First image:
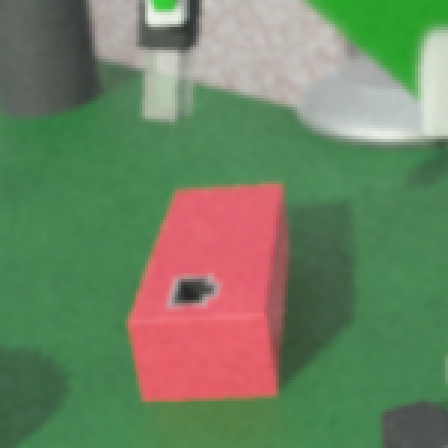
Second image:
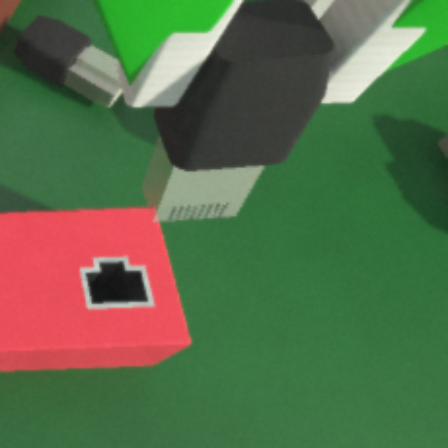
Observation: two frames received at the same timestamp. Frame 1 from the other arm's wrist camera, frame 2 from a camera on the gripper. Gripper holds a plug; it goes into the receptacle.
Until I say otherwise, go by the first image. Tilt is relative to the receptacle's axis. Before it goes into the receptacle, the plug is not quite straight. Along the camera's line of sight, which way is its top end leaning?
Away from the camera
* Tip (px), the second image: (187, 201)
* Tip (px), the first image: (163, 113)
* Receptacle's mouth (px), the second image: (116, 286)
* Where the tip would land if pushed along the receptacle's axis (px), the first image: (188, 284)
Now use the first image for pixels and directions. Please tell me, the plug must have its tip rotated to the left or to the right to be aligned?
To the right.
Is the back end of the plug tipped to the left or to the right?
right
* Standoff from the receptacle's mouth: 42.7 mm
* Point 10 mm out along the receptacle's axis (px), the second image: (132, 270)
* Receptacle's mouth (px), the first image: (190, 290)
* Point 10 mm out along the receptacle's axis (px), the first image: (184, 252)
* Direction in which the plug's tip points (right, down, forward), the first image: [-0.13, 0.93, 0.35]
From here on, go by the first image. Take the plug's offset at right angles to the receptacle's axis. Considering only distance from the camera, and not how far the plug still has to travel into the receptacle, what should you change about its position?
Move it closer to the camera
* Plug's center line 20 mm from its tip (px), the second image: (228, 109)
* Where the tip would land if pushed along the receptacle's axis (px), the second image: (102, 291)
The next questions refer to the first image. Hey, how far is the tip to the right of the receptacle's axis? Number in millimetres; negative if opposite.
-0.2
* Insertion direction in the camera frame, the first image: [0.02, 0.88, 0.47]
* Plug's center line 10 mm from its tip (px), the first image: (166, 69)
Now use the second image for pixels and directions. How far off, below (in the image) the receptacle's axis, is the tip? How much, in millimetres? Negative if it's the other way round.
0.9
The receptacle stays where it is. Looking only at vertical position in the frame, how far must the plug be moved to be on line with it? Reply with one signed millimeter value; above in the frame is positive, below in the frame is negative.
+0.9 mm
